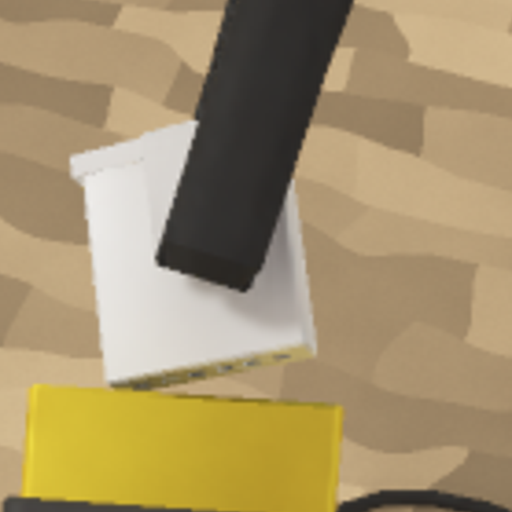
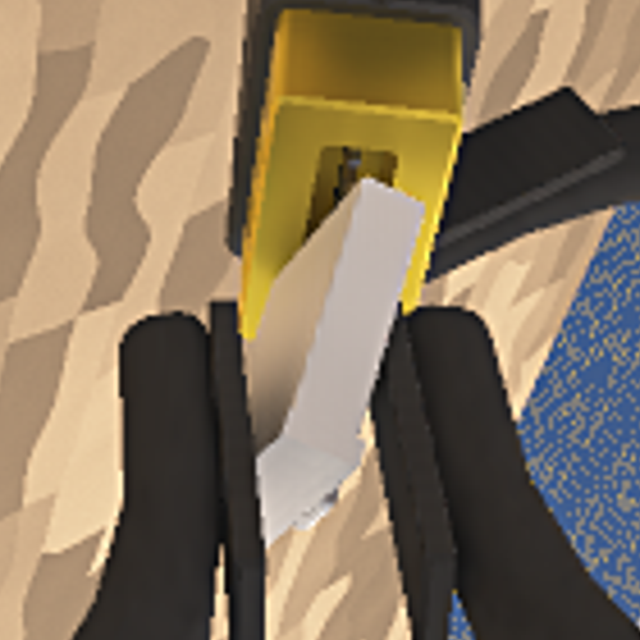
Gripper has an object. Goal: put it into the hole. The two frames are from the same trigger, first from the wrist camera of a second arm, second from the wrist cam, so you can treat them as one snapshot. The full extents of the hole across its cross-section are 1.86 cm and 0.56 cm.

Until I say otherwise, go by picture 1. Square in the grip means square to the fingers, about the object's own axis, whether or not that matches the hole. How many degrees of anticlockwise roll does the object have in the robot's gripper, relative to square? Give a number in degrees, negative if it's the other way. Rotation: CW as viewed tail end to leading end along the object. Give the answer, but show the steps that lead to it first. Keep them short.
Across its leading end, its midline runs from (114, 391) to (312, 350)
Square in the fingers, that would run from (108, 383) to (314, 359)
So it's rolled about 18° clockwise
Final answer: -18
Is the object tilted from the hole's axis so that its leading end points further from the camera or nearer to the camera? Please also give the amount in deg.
Nearer, 12 deg
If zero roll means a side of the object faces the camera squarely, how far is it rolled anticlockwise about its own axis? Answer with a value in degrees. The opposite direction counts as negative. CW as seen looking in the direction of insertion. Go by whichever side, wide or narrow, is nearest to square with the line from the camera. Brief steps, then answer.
Across its leading end, its midline runs from (114, 391) to (312, 350)
Square to the camera, that would run from (108, 385) to (315, 357)
So it's rolled about 14° clockwise
Final answer: -14
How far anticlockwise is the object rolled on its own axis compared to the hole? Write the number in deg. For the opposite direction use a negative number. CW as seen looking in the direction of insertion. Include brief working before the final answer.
Across its leading end, its midline runs from (114, 391) to (312, 350)
Matched to the hole, that would run from (108, 384) to (315, 358)
So it's rolled about 17° clockwise
Final answer: -17
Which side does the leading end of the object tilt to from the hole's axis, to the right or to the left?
Right
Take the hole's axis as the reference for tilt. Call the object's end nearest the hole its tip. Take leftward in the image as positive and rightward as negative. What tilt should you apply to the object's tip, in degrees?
11°
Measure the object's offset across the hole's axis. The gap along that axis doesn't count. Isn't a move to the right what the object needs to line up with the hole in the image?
No
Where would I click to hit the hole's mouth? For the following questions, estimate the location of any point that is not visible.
(185, 398)
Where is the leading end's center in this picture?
(211, 371)
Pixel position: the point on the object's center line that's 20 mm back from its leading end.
(184, 157)
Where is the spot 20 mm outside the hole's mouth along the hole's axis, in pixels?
(203, 169)
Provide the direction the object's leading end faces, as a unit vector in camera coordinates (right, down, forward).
[0.10, 0.98, -0.17]
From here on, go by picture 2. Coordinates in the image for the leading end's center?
(347, 243)
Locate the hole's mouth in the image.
(342, 237)
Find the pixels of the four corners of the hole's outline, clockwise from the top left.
(321, 144), (399, 153), (361, 322), (289, 314)
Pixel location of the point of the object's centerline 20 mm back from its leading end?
(273, 479)
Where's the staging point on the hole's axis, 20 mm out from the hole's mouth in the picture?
(333, 450)
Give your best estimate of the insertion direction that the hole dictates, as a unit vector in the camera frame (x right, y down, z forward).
[0.11, -0.75, 0.65]
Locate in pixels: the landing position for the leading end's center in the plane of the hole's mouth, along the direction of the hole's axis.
(347, 218)
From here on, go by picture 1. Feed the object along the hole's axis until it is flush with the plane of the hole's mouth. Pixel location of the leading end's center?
(209, 399)
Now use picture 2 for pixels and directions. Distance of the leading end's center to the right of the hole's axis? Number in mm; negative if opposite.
0.4
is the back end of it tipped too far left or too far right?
left
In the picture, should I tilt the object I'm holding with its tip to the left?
Yes
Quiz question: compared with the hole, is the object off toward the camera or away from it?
Toward it
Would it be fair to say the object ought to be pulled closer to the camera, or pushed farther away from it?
pushed
